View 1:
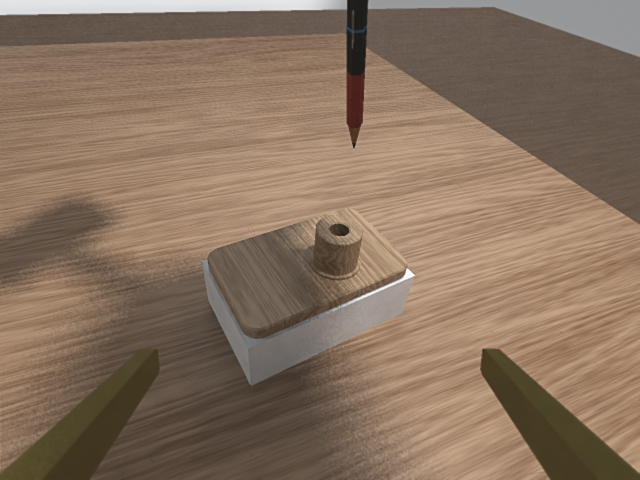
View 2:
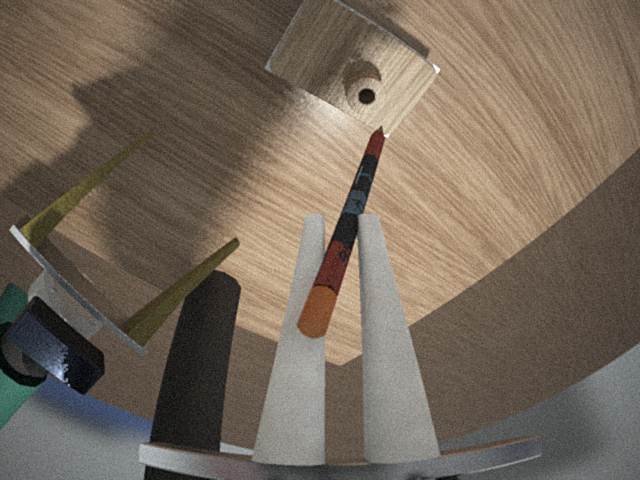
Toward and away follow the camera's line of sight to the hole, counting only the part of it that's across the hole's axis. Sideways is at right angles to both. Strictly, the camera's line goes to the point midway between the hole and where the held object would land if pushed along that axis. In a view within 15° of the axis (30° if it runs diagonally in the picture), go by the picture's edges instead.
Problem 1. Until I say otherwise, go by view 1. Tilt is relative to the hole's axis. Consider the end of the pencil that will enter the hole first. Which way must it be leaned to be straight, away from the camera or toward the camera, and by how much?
Toward the camera, 15°
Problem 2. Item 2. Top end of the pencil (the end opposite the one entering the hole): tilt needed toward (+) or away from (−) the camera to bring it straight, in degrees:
-15°
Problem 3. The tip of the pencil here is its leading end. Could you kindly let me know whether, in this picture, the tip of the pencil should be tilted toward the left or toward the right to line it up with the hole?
The tip should be tilted toward the left.
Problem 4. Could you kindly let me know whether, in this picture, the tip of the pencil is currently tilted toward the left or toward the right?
The tip is tilted toward the right.
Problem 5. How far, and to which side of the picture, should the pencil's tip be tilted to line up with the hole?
5° to the left
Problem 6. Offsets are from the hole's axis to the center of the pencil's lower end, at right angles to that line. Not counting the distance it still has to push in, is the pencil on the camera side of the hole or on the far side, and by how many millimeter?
On the far side, 1 mm.
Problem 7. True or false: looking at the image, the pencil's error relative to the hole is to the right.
True
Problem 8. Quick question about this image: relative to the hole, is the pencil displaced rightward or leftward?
It's displaced rightward.
